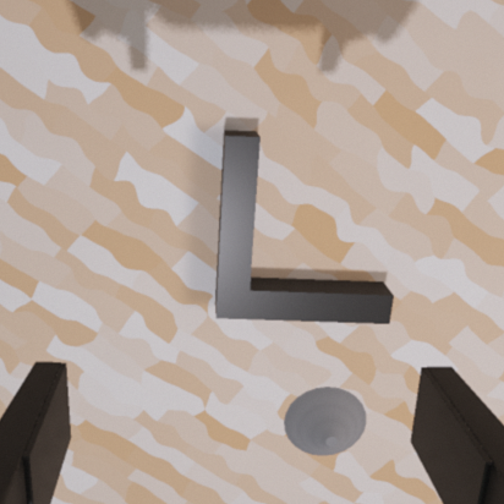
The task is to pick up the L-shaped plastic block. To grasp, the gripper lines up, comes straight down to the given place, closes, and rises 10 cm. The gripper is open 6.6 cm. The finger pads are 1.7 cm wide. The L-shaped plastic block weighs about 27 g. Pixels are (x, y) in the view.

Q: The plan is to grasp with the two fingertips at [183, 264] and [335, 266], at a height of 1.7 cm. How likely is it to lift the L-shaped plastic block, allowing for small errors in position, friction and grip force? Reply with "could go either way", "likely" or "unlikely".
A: unlikely
